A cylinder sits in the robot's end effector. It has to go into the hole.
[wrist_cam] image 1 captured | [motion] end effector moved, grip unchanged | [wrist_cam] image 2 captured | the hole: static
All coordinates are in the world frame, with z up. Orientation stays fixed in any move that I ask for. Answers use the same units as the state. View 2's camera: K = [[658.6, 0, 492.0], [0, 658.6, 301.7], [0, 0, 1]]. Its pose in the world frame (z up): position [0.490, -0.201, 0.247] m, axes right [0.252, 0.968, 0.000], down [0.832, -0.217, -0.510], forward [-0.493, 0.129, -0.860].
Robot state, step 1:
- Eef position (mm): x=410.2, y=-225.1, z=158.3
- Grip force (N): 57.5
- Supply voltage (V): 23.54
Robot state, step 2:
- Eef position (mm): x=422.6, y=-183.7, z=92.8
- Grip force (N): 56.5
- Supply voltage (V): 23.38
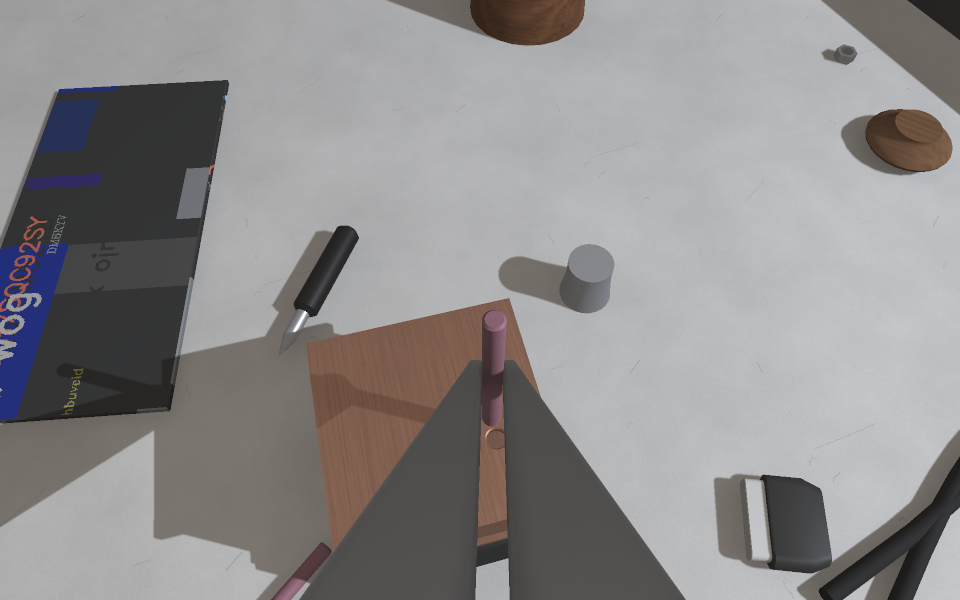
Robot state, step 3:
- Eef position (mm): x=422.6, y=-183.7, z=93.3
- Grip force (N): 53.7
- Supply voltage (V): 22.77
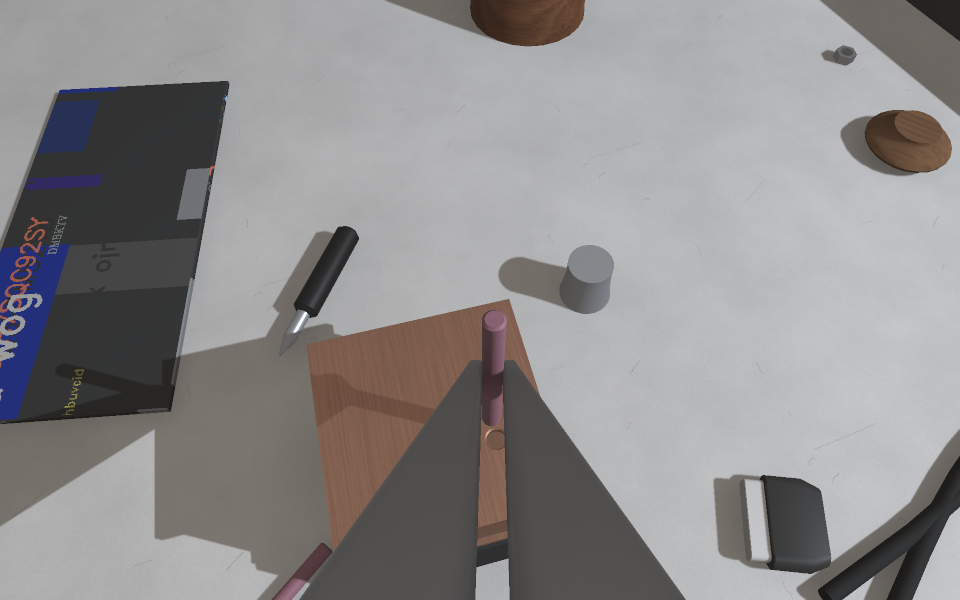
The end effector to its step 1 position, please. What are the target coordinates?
x=410.2, y=-225.1, z=158.3
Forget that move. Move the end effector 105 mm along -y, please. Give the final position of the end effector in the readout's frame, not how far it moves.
x=422.6, y=-288.7, z=93.3
